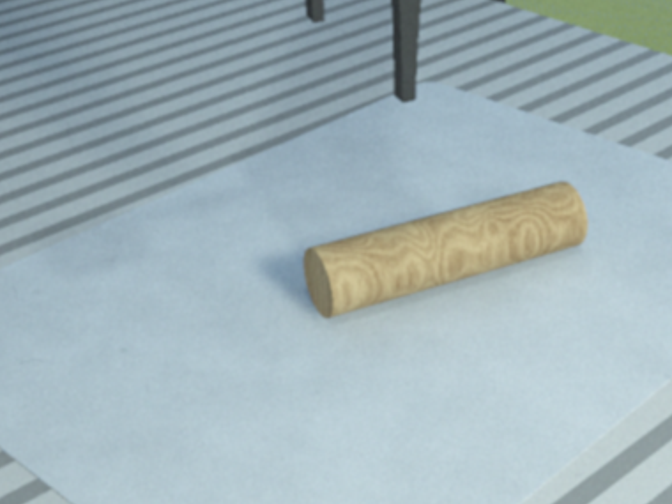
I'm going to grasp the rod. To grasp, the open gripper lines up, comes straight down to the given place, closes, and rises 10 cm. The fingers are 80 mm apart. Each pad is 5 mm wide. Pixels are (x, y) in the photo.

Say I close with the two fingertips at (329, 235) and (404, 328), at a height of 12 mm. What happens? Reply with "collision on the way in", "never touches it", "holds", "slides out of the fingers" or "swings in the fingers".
holds
